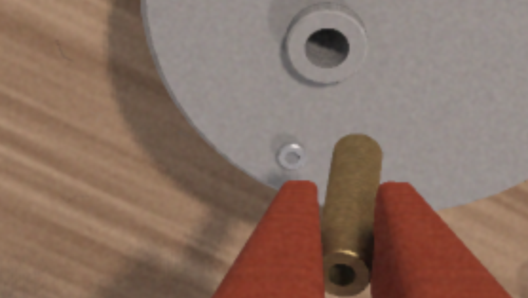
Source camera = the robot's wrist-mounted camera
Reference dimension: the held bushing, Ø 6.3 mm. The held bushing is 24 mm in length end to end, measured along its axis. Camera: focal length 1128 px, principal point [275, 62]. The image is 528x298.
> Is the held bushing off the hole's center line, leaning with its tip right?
yes

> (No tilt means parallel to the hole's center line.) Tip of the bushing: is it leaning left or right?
Right.

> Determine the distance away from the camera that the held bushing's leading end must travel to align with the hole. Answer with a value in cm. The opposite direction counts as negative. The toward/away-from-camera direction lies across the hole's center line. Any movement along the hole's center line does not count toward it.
-0.25

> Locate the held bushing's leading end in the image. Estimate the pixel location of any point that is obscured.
[357, 154]

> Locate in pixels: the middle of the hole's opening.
[327, 48]

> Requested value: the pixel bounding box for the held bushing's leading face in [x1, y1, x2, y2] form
[332, 133, 382, 175]

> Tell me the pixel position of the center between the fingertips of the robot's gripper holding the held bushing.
[344, 234]

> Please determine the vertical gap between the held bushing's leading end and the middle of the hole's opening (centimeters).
2.56 cm

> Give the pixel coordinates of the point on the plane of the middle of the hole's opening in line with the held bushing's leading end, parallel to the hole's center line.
[346, 62]

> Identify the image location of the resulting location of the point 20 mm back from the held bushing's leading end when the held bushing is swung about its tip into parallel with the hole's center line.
[368, 251]

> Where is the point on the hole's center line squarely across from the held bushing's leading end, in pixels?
[334, 139]
